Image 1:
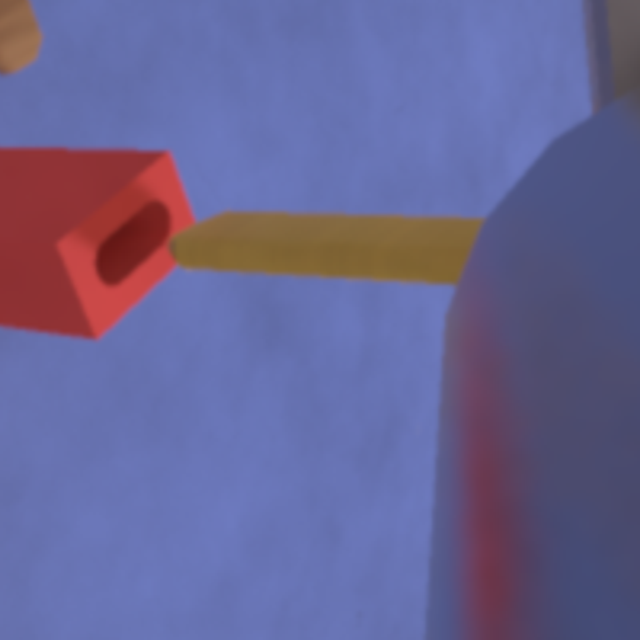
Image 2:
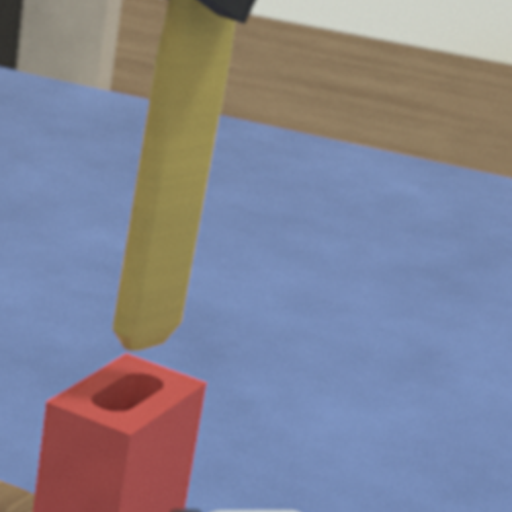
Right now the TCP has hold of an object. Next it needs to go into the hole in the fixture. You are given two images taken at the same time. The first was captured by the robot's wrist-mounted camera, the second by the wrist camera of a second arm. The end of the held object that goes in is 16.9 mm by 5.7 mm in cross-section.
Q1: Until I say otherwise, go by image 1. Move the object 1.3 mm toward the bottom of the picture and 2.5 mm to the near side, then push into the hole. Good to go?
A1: No. Tilt the object's rear end 2.0° to the near side, pivoting on its leading end. Roll it 12.7° counterclockwise, as seen from its rear end. Then make that move, and slide it straight in.
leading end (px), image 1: (187,238)
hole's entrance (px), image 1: (134,242)
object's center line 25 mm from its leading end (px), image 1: (317,244)
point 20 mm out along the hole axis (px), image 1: (229,250)
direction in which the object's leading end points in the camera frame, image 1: [-0.84, -0.01, 0.54]
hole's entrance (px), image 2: (128,391)
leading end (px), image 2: (143,344)
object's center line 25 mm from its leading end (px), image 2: (165,219)
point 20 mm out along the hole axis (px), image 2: (142,295)
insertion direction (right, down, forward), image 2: [-0.09, 0.89, 0.45]
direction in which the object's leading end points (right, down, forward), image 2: [-0.12, 0.90, 0.41]
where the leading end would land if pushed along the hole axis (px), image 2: (137,387)
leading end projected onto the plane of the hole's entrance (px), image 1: (145,235)
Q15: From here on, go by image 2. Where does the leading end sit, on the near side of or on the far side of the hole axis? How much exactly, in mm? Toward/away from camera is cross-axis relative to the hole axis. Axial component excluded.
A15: 2.4 mm to the far side
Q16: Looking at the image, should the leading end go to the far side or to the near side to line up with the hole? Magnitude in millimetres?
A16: 2.4 mm to the near side
